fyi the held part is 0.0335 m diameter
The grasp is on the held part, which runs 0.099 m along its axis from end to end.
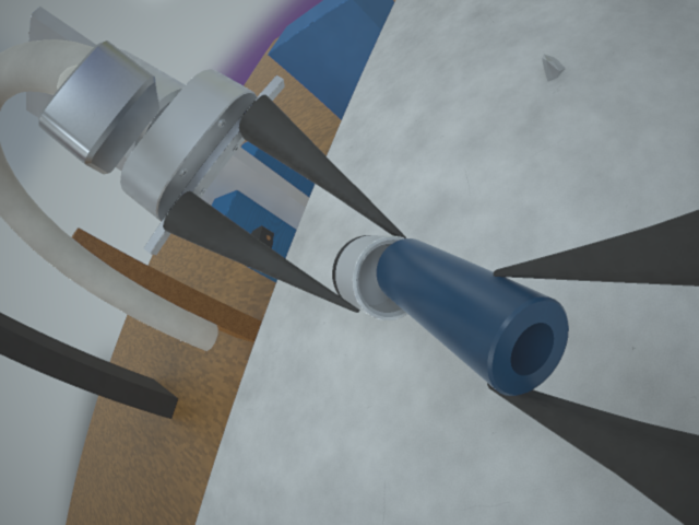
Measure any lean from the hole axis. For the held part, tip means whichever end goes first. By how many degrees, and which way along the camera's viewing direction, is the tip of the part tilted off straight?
3.6° away from the camera
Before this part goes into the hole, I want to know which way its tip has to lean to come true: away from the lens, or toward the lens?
Toward the lens
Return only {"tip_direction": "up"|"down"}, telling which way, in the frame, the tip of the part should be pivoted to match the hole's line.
{"tip_direction": "down"}
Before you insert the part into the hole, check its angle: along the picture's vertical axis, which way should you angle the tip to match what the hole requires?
Down
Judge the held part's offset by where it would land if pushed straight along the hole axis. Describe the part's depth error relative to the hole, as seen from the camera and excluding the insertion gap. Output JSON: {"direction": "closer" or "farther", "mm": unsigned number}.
{"direction": "farther", "mm": 5.4}
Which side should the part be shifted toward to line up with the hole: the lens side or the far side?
the lens side
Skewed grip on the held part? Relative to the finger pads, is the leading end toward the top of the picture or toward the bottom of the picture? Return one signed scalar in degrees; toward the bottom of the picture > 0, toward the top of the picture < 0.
-12.9
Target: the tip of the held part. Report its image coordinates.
[406, 270]
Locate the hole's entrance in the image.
[392, 278]
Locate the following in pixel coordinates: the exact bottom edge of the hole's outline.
[384, 313]
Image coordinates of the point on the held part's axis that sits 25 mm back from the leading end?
[428, 283]
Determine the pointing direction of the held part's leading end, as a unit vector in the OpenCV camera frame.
[-0.27, -0.23, 0.94]
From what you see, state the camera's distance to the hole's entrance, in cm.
20.5 cm
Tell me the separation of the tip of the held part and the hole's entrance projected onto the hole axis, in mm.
3.2
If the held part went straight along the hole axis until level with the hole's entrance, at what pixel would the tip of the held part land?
[403, 269]
